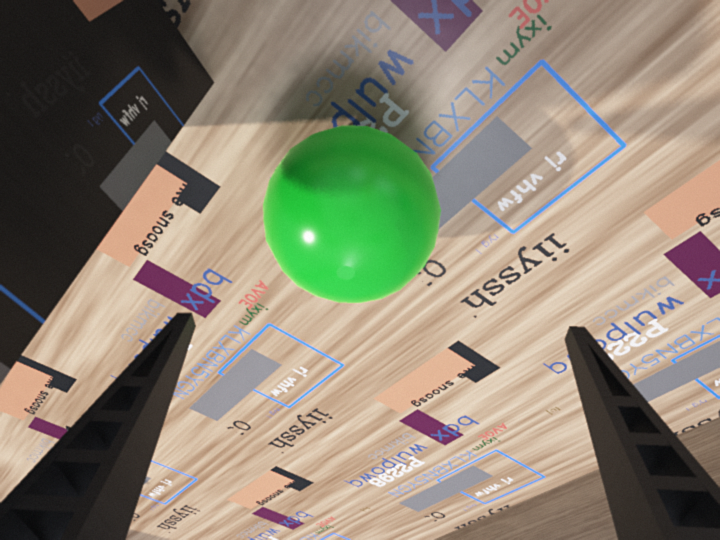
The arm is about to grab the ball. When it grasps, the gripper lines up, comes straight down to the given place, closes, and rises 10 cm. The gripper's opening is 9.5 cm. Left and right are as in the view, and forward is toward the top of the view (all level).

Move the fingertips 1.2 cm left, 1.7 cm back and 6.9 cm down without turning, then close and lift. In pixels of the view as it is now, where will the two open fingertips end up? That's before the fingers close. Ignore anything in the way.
[225, 219] and [476, 226]

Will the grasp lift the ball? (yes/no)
yes
